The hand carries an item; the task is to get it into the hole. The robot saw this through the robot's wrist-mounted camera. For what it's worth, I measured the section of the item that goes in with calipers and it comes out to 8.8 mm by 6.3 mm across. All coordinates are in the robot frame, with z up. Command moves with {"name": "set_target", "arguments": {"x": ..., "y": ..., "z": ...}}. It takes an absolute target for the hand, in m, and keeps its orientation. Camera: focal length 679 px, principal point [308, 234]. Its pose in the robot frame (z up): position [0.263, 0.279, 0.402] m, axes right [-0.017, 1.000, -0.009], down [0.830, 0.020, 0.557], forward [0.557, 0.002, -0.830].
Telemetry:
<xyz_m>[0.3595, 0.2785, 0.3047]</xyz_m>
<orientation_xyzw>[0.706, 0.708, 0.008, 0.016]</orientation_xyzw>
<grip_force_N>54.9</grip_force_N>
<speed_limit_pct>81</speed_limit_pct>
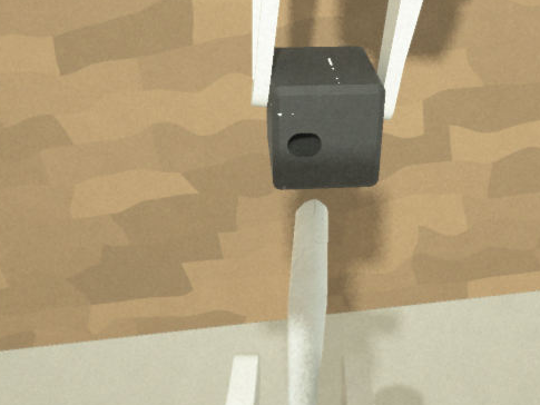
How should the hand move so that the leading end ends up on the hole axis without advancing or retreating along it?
{"name": "set_target", "arguments": {"x": 0.3523, "y": 0.2786, "z": 0.3046}}
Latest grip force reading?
54.9 N
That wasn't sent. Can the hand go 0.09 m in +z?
{"name": "set_target", "arguments": {"x": 0.3595, "y": 0.2785, "z": 0.3947}}
